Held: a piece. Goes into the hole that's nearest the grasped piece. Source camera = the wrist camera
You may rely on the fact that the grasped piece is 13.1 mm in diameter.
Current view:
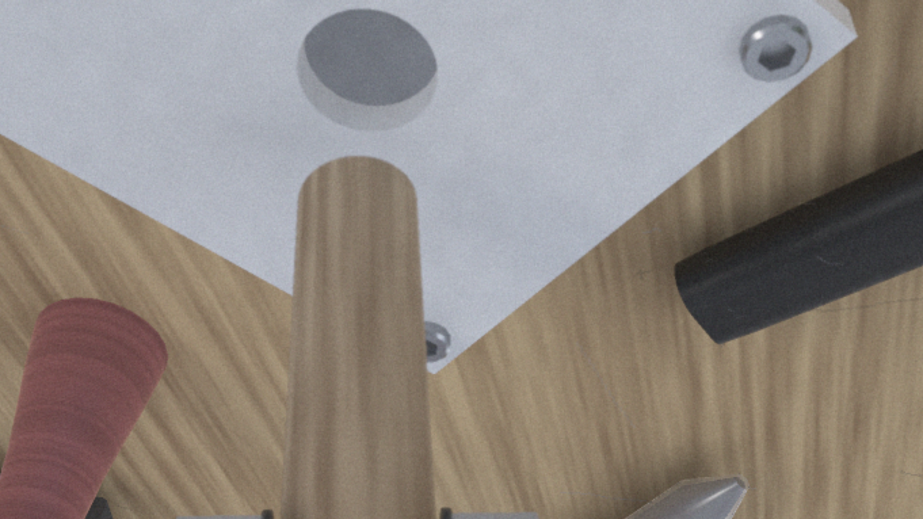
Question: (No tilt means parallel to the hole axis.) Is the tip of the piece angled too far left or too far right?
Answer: Too far left

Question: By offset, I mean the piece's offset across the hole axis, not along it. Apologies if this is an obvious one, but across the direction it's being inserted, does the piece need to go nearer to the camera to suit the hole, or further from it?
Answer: nearer

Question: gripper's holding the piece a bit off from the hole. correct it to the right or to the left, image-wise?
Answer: to the left

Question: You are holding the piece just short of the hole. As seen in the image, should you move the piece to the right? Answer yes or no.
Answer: No

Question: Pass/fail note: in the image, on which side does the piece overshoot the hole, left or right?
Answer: Right
